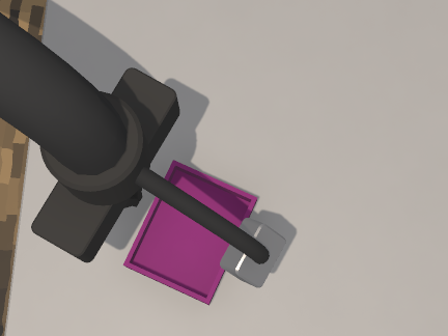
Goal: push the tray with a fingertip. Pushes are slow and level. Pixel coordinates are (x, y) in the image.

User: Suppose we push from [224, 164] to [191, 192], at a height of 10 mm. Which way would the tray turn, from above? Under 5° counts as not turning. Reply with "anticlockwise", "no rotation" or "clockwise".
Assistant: anticlockwise
